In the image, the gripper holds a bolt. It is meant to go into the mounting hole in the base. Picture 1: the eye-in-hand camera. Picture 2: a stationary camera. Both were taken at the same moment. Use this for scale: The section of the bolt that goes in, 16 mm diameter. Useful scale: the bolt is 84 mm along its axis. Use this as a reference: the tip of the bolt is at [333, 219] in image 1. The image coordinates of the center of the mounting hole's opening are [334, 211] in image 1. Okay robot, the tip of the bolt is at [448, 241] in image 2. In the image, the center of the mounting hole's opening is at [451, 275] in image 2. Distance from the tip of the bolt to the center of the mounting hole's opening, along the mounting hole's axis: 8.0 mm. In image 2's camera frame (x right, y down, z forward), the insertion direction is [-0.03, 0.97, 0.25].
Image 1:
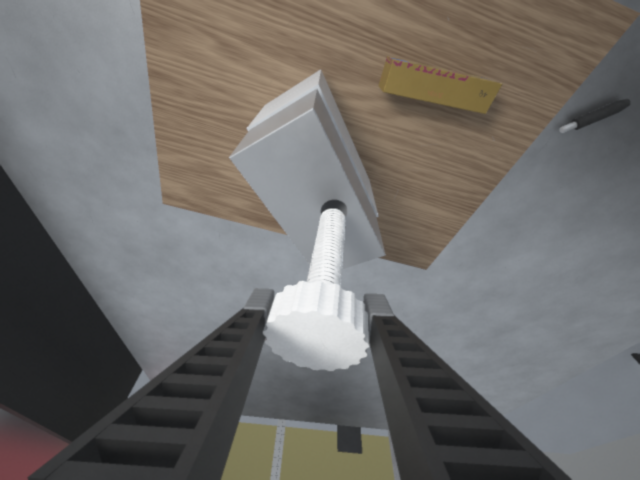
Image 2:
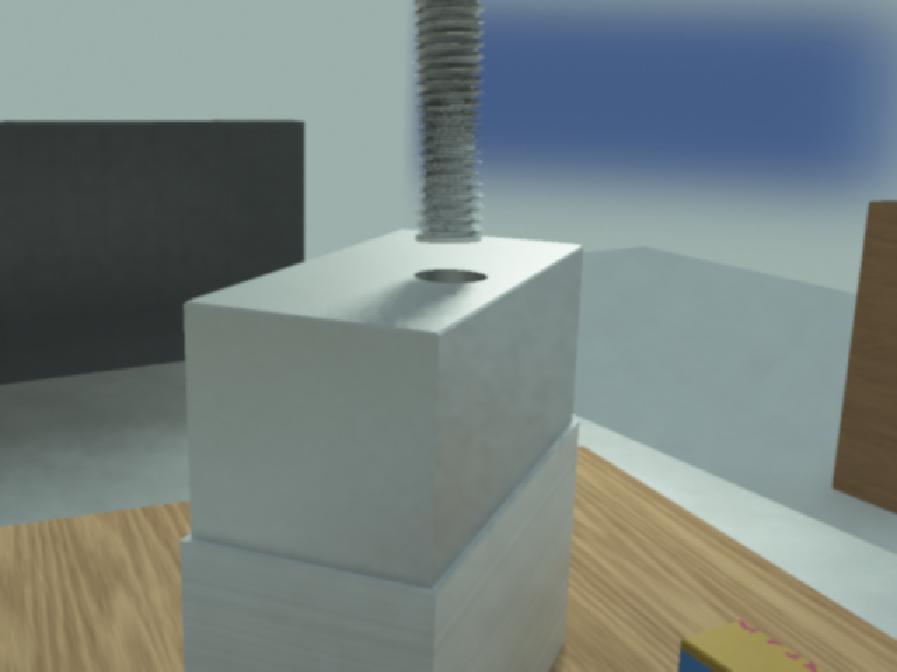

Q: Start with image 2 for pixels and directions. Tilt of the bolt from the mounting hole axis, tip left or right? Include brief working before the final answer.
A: Tip at [448, 241]
50 mm back along its center line: [448, 15]
If it were straight, that would be at [455, 13]
The difference has a component of 6.9 px left
At about 4.57 px/mm, that's 6.9 / 4.57 = 1.5 mm
Its rear end leans asin(1.5 / 50) = 2° that way, so its tip points right
Final answer: Right

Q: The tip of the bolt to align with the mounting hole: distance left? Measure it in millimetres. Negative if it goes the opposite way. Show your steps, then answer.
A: Tip at [448, 241], mounting hole at [451, 275]
Gap along the axis ≈ 8.0 mm
Pushed straight in, it lands at [447, 275]
Its miss has a component of 4.0 px left
Scale that way ≈ 4.34 px/mm
Offset = 4.0 / 4.34 = 0.9 mm
Final answer: -0.9

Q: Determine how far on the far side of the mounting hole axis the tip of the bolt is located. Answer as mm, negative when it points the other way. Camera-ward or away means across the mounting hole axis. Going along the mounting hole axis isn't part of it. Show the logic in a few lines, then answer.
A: Image 2: tip at [448, 241], mounting hole at [451, 275]
Image 1: tip at [333, 219], mounting hole at [334, 211]
Let g be the gap along the axis, d the offset away from image 2's camera, and s the offset to the right in image 2
s ≈ -0.9 mm
In image 2 it looks 7.8 mm out along the axis: 0.98 g + 0.19 d = 7.8
In image 1 it looks -0.6 mm across the axis (right is positive): -0.7 d + 0.71 s = -0.6
Solving: g = 8.0 mm, d = -0.1 mm
Final answer: -0.1

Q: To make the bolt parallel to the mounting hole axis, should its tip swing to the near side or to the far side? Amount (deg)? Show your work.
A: If it were straight, the bolt would be seen about 81° from end-on
It's seen about 86° from end-on
Its rear end leans 86 - 81 = 5° to the far side, so its tip points to the near side
Final answer: 5° to the far side

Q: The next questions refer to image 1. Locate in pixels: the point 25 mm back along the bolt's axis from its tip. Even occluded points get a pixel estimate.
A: [329, 244]

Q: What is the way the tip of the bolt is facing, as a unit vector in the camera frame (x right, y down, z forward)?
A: [0.14, -0.61, 0.78]

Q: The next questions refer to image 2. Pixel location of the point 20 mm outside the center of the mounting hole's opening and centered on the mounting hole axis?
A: [454, 188]

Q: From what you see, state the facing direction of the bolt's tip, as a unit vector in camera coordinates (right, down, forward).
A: [0.00, 0.99, 0.16]

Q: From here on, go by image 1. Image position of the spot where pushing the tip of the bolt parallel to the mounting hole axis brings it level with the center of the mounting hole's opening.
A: [333, 212]
